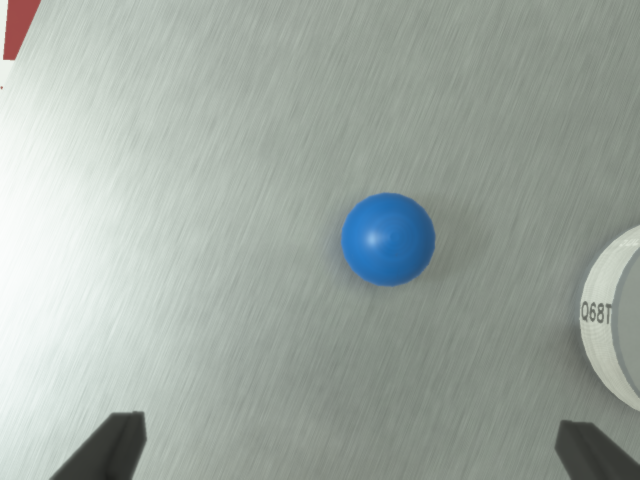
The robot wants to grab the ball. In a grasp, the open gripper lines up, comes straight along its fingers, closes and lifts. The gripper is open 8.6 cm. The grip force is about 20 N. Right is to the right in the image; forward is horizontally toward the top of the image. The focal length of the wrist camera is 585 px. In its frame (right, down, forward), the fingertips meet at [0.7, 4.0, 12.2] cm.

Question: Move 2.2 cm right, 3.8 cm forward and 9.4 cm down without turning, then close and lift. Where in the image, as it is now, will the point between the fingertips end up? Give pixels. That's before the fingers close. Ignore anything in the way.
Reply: [393, 257]

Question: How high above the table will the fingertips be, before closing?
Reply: 3.1 cm

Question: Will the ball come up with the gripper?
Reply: No

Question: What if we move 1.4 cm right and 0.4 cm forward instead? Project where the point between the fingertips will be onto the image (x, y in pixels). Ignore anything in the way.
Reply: [418, 408]

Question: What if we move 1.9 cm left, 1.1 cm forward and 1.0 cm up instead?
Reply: [256, 386]

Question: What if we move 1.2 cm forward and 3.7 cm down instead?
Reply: [344, 347]
